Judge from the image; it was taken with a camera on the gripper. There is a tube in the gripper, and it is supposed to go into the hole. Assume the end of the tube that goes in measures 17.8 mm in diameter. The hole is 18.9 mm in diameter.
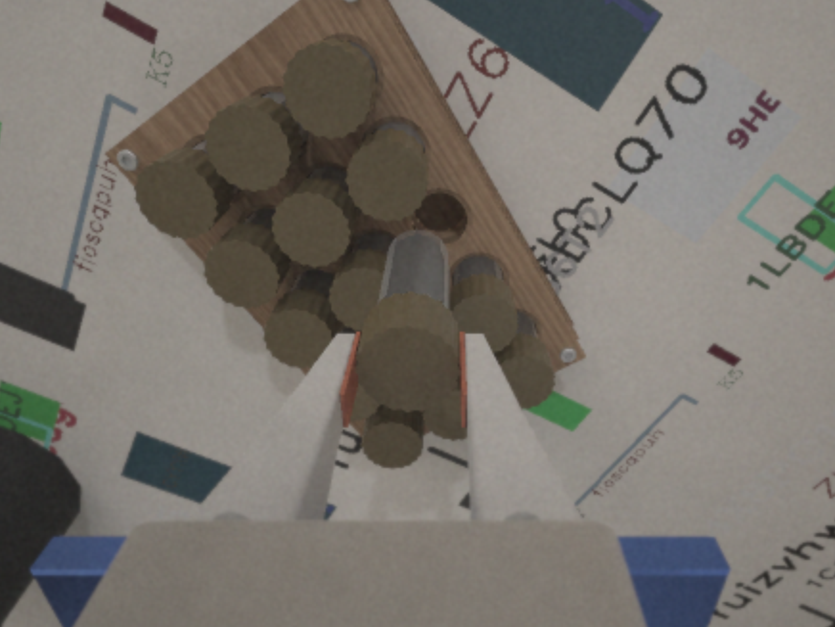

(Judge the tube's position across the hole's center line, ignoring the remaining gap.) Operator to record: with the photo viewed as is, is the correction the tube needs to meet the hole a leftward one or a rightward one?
Rightward

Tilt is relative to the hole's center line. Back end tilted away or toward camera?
away

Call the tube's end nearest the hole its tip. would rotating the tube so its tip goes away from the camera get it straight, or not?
yes

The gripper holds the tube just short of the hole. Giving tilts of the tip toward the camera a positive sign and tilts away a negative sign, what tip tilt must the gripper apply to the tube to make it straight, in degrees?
-2°
